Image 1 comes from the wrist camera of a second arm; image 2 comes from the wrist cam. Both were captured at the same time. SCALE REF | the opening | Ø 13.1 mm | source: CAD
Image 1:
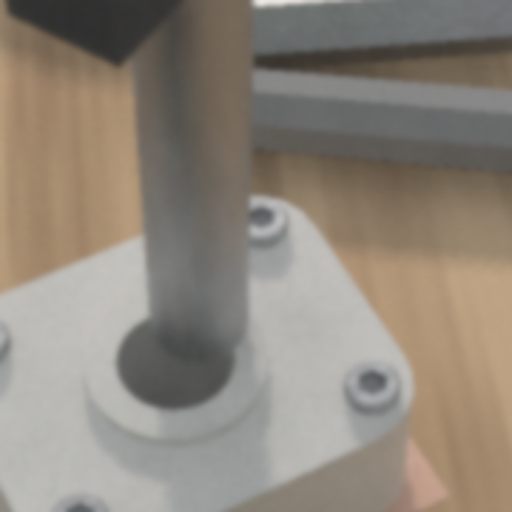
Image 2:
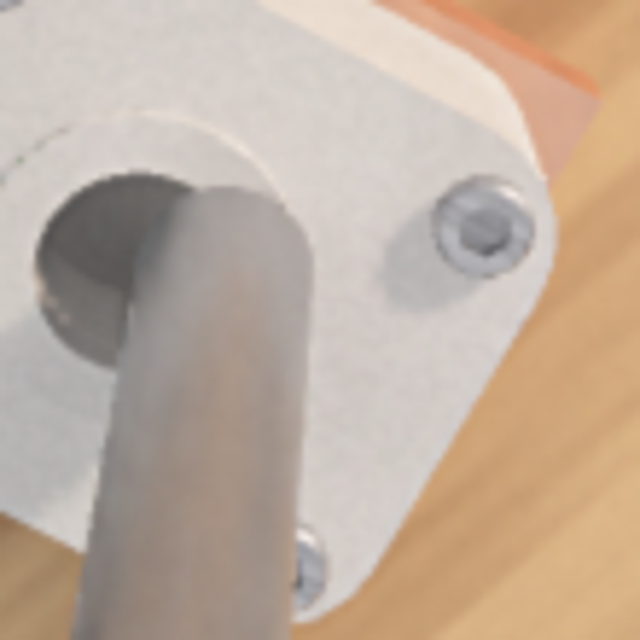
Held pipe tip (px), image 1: (198, 319)
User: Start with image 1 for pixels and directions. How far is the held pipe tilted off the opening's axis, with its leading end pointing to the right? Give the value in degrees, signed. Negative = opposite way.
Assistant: -1
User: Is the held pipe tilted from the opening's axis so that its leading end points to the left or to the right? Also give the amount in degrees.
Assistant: Left, 1°
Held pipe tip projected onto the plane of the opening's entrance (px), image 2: (225, 264)
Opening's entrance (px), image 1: (175, 359)
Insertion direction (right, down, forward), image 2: [0.00, -0.23, 0.97]
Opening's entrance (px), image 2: (138, 273)
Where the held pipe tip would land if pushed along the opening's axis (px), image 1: (199, 323)
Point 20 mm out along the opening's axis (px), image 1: (165, 249)
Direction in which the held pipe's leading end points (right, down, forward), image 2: [0.06, -0.30, 0.95]
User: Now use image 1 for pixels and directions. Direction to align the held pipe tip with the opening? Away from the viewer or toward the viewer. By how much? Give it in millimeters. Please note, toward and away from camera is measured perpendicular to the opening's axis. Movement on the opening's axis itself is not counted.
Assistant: Toward, 5 mm
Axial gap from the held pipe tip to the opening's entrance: 1 mm
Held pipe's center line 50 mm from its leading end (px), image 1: (191, 40)
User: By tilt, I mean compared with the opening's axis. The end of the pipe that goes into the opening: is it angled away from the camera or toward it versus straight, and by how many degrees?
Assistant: Away from the camera, 6°
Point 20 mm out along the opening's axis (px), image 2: (136, 386)
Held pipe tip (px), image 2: (226, 268)
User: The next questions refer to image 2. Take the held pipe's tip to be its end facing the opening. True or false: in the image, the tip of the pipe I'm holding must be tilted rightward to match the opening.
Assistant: False
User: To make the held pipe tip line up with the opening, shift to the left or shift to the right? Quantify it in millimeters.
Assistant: Left, 5 mm
